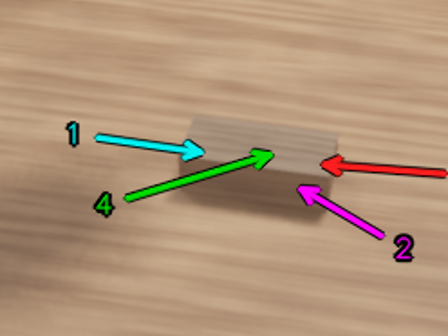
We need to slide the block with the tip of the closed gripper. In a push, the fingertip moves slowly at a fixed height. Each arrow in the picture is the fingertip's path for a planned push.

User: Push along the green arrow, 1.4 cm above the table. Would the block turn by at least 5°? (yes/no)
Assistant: yes
